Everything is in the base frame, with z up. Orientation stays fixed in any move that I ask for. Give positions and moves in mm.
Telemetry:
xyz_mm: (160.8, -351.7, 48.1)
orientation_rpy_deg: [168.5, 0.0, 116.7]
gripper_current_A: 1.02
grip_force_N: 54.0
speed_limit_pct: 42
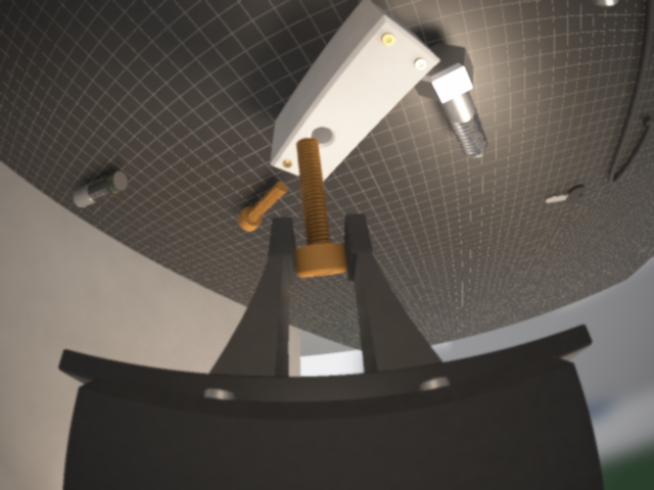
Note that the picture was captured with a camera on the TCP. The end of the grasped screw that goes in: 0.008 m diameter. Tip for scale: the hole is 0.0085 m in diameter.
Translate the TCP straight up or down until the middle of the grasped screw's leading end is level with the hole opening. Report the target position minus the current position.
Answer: (0.0, 0.0, -10.1)
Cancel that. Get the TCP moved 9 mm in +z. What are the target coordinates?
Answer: (160.8, -351.7, 57.1)
